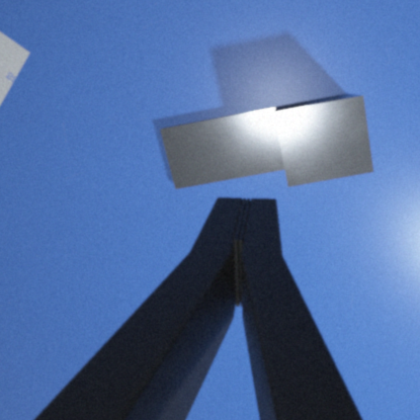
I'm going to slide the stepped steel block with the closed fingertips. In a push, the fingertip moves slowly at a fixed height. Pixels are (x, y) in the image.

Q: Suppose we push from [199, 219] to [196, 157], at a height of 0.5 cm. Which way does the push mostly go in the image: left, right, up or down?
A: up

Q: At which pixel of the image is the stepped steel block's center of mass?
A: [298, 138]

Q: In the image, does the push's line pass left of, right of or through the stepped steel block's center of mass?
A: Left of it

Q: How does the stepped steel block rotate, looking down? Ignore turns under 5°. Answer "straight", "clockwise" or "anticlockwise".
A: clockwise
